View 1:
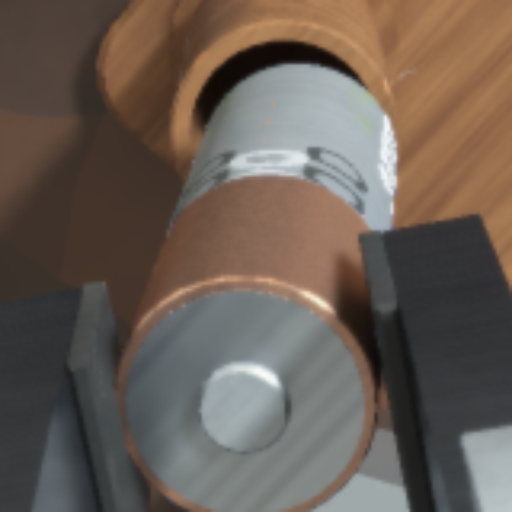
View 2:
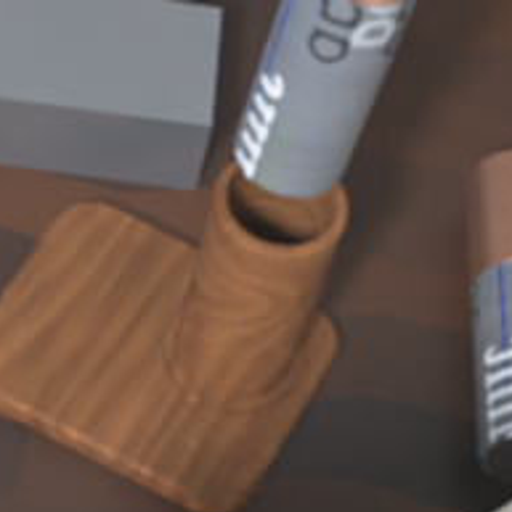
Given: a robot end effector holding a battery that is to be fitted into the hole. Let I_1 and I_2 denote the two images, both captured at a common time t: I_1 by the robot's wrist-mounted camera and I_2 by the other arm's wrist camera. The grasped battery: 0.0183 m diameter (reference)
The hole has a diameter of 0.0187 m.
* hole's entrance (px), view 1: [284, 133]
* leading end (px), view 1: [299, 157]
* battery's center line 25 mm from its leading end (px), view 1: [282, 235]
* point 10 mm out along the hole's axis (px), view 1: [284, 156]
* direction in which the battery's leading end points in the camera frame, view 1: [0.09, -0.31, 0.95]
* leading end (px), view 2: [289, 155]
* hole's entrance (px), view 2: [281, 200]
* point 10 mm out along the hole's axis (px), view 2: [294, 160]
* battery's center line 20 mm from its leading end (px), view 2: [325, 60]
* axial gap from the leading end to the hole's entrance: 12 mm
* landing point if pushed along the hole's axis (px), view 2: [273, 203]
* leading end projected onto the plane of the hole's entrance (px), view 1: [298, 130]
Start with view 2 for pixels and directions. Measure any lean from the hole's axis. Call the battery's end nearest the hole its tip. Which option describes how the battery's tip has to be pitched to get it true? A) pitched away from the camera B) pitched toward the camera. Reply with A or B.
A
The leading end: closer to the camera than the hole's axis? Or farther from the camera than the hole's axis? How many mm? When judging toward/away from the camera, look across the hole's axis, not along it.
1 mm closer
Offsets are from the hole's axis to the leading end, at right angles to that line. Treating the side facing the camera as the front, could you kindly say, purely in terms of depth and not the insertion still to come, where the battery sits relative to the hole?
In front of it
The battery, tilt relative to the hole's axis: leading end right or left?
left
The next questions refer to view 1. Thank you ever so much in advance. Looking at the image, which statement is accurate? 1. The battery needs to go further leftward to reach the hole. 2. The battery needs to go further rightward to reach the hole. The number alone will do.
1
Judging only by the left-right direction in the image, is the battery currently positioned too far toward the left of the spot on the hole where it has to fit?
No
